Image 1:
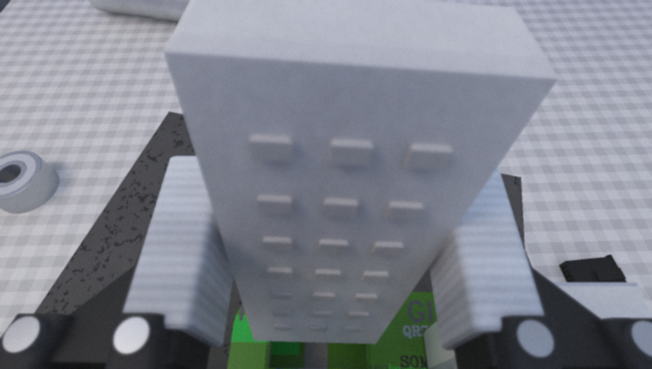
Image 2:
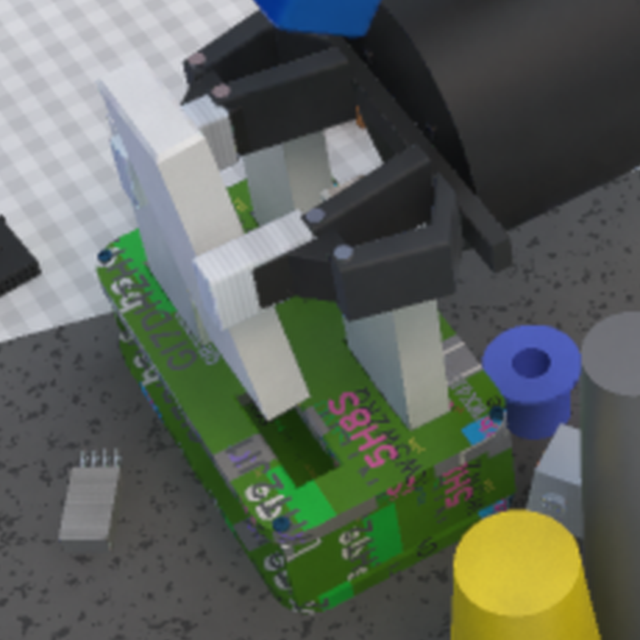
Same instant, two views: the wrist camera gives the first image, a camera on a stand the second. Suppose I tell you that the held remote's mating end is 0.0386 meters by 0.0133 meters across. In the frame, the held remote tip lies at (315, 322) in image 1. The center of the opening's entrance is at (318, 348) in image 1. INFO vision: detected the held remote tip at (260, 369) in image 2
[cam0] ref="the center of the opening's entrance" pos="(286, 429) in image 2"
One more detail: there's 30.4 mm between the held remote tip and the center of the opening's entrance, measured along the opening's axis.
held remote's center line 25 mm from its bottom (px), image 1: (320, 293)
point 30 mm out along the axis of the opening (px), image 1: (315, 334)
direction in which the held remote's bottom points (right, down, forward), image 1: [-0.07, 0.62, 0.78]
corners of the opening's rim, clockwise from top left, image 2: (235, 395), (277, 374), (339, 464), (296, 486)
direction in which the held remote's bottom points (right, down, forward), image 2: [0.20, 0.63, 0.75]
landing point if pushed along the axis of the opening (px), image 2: (275, 434)
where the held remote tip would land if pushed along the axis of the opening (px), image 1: (318, 338)
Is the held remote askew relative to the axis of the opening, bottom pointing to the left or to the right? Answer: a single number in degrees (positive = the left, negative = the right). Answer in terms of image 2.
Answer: -6.7
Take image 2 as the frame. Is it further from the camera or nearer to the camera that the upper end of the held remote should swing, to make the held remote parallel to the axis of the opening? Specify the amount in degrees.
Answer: 3.1 degrees nearer
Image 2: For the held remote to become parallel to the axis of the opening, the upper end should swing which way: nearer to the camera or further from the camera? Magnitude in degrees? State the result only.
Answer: 3.1 degrees nearer
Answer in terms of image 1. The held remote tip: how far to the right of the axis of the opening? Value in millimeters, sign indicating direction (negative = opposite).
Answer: 0
